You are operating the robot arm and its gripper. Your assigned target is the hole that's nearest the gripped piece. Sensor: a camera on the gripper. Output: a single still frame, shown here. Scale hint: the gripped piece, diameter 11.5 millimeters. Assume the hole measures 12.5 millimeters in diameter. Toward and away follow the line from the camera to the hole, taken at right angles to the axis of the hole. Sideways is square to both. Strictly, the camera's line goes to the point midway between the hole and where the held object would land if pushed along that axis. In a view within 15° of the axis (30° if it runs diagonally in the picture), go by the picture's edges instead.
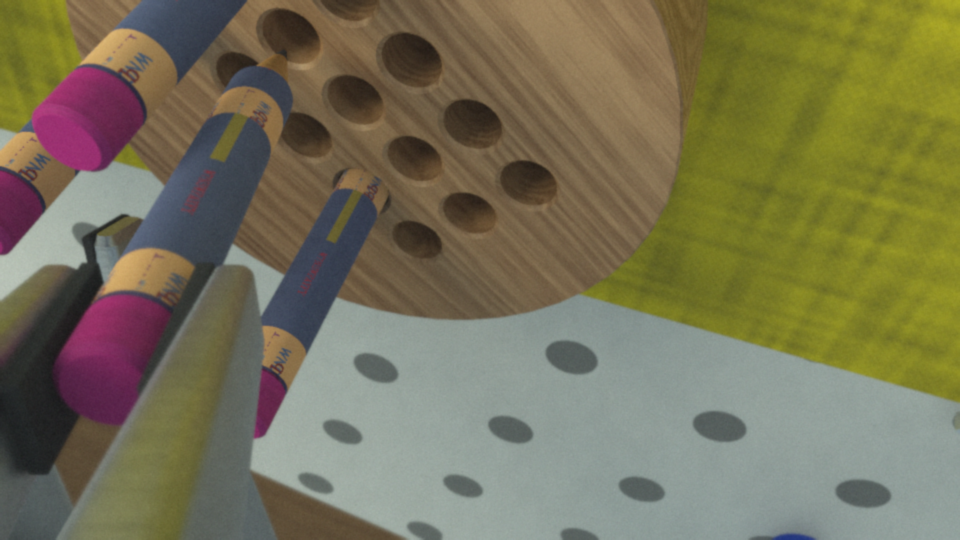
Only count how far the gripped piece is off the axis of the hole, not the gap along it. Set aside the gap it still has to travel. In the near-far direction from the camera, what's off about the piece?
It's too far from the camera.

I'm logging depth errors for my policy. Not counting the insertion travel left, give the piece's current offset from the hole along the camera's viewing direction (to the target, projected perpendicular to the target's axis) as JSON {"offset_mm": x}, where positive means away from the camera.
{"offset_mm": 1}

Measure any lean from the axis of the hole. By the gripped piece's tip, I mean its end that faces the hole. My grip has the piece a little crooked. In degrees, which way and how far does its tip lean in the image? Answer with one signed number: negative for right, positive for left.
3°

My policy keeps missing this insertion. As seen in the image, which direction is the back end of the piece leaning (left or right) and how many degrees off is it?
Right, 3 degrees

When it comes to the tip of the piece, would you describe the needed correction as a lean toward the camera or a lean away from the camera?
Toward

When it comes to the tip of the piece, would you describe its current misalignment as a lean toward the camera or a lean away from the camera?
Away
